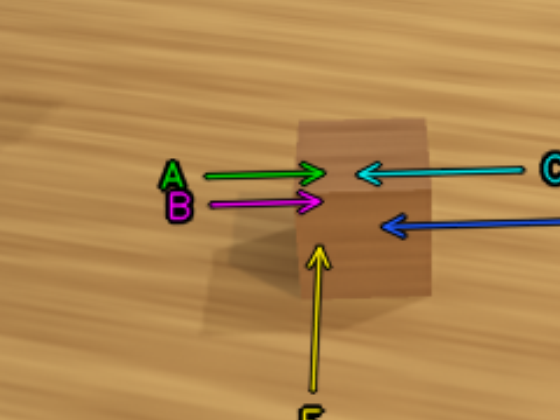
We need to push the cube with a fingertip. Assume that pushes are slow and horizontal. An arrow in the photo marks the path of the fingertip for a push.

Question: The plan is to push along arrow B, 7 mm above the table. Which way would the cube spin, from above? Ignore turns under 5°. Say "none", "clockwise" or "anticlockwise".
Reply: clockwise
